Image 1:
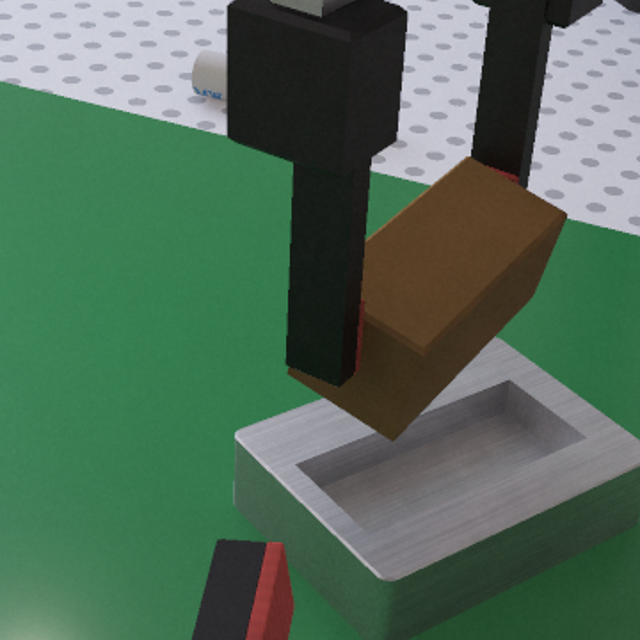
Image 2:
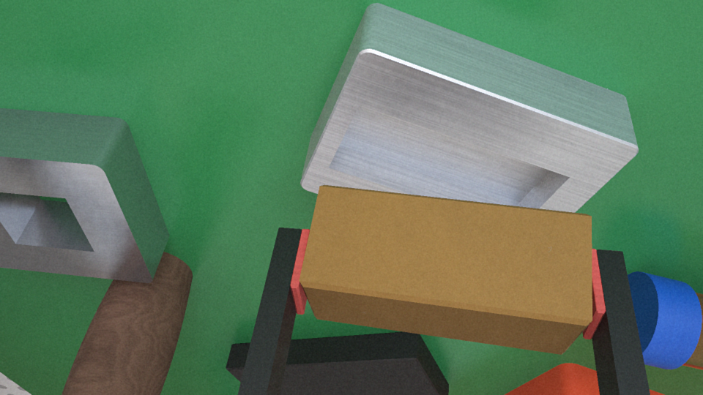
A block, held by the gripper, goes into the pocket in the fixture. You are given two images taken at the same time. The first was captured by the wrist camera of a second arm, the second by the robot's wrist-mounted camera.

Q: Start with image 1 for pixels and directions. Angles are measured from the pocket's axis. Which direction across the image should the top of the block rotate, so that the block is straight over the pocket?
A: Left
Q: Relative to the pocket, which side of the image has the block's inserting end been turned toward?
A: Left
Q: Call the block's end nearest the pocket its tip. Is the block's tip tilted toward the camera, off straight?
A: No.
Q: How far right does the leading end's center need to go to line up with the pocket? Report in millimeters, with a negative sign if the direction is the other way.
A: 8
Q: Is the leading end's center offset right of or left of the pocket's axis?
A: left
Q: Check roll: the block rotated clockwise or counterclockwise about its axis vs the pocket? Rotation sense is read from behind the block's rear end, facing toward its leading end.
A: counterclockwise
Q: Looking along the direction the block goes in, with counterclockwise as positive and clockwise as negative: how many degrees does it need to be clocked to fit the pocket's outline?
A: -22°
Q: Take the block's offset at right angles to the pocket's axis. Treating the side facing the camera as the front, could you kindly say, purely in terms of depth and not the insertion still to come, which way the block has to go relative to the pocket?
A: Toward the front
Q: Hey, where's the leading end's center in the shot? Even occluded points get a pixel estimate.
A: (416, 336)
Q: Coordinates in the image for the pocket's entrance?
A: (444, 450)
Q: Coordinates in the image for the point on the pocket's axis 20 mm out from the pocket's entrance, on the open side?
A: (456, 367)
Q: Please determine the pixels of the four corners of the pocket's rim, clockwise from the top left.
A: (294, 464), (509, 379), (587, 437), (368, 534)
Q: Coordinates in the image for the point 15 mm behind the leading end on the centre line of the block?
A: (437, 277)
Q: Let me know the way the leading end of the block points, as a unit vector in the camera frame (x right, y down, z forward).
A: [-0.23, 0.65, 0.73]
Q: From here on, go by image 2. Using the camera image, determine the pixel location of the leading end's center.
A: (448, 221)
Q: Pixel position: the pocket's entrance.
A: (445, 172)
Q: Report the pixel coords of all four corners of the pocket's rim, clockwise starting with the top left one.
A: (359, 104), (569, 177), (518, 229), (328, 167)
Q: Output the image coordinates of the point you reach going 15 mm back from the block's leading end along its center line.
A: (441, 286)
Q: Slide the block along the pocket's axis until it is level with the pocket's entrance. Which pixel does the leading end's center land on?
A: (450, 146)
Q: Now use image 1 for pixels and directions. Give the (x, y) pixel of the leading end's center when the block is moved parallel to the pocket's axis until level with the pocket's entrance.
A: (405, 432)
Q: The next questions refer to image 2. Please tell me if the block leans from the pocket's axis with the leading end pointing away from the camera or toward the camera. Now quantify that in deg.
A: 13 deg toward
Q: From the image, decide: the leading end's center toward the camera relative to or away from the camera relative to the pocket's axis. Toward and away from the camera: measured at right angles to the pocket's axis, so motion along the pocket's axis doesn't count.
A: toward
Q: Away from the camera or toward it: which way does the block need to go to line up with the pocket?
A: away
